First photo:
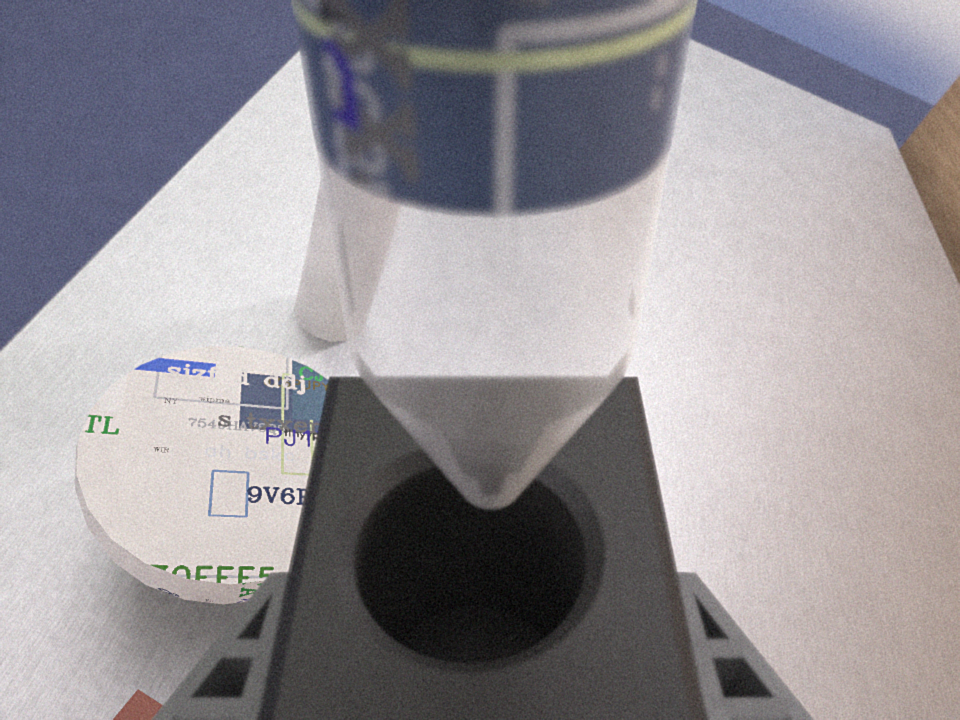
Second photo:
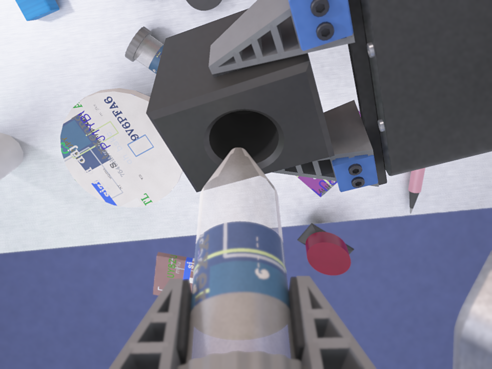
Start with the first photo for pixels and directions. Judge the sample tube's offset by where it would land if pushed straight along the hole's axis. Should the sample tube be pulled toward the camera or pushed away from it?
pulled

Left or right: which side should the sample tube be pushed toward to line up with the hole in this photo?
left

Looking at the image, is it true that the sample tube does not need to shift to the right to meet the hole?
Yes
